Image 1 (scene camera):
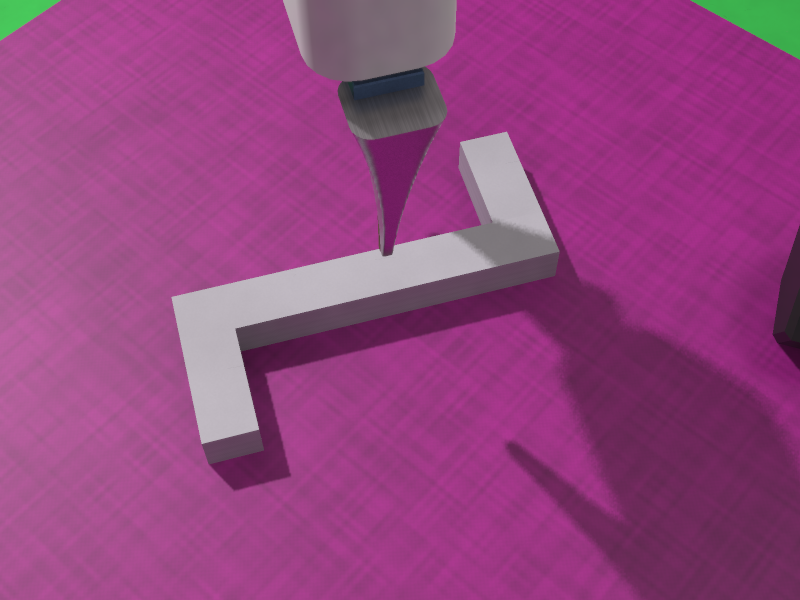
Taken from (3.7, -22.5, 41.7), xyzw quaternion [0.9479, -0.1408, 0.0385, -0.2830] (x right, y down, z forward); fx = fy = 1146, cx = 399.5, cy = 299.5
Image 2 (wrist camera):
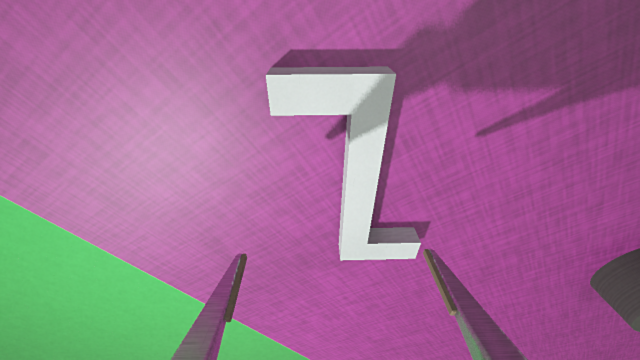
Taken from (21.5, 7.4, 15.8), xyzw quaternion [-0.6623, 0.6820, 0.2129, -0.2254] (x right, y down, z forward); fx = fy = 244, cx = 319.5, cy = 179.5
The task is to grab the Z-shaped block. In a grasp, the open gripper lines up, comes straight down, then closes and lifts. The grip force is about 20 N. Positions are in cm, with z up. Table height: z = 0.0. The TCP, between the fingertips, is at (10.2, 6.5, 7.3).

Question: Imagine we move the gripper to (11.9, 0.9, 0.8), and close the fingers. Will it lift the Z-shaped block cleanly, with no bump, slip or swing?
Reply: Yes.

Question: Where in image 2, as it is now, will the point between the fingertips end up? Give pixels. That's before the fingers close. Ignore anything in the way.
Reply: (406, 161)

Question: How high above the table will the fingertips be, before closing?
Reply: 0.8 cm

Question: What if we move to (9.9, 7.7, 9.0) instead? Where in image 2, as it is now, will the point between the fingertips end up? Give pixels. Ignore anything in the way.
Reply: (314, 285)

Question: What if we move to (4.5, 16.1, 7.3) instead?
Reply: (195, 310)
